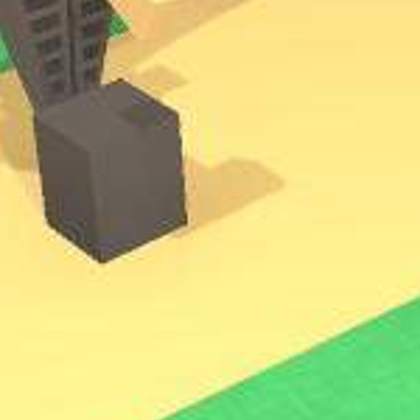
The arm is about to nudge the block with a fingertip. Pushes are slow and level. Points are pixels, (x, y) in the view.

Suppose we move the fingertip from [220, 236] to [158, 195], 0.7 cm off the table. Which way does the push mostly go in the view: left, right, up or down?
left

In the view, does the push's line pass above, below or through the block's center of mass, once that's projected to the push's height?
Above it

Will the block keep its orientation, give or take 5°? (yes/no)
no
